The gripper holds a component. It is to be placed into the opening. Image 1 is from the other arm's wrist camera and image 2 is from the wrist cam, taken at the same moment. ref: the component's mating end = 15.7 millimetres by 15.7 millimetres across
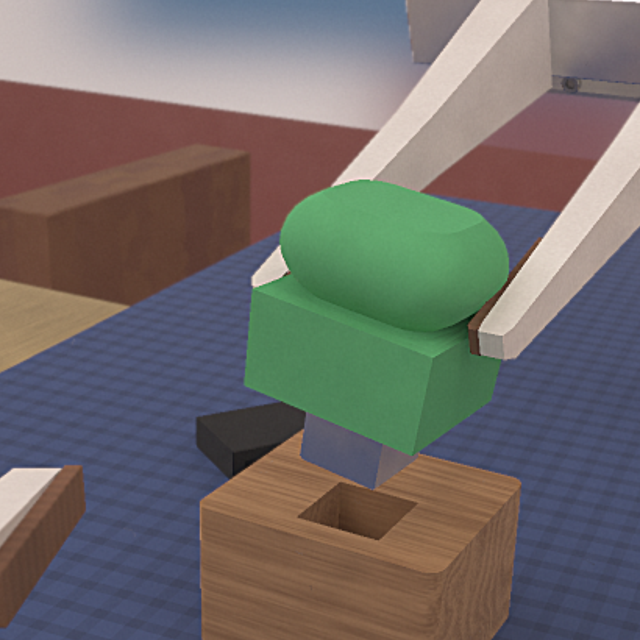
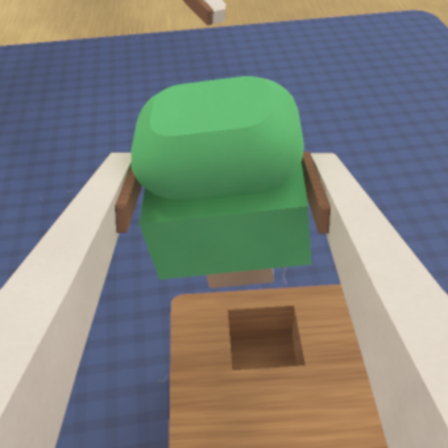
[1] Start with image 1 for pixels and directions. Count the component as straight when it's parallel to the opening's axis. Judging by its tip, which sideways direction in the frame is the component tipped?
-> Left

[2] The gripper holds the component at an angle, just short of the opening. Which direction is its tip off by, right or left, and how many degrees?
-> Left, 7 degrees

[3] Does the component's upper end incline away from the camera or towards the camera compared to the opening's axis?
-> Towards

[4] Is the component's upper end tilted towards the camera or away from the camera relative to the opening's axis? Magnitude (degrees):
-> Towards, 3 degrees

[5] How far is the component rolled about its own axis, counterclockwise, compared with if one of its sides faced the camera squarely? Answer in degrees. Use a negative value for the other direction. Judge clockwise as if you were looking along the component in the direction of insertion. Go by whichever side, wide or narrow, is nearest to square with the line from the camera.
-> -27

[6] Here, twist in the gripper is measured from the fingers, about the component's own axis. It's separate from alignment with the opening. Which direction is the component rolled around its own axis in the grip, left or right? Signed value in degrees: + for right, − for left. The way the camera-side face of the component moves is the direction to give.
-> 0

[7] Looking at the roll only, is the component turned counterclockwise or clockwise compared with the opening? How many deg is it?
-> Clockwise, 4 degrees

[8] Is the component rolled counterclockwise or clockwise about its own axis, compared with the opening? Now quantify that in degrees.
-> Clockwise, 4 degrees

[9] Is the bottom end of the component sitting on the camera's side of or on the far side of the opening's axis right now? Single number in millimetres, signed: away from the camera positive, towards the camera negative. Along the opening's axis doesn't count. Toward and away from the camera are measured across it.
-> -11.6

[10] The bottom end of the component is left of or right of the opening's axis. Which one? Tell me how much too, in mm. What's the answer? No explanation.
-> Left, 0.3 mm

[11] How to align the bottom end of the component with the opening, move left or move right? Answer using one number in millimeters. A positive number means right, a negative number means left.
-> +0.3
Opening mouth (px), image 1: (358,509)
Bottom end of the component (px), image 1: (359,460)
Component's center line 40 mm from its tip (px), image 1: (395,252)
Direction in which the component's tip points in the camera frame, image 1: [-0.17, 0.89, 0.43]
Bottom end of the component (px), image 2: (241,261)
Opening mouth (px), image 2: (264,336)
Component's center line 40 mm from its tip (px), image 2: (216,135)
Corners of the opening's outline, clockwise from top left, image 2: (227,309), (294,305), (305,365), (232,370)
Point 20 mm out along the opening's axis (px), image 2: (266,283)
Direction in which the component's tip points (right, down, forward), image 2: [0.15, 0.81, 0.57]
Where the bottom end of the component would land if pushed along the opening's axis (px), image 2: (241,303)
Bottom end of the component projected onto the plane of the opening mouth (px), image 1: (355,539)

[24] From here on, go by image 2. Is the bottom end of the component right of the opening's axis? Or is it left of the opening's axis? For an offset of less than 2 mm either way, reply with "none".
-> Left

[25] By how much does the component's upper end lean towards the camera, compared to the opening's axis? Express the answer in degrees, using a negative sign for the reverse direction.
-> +1
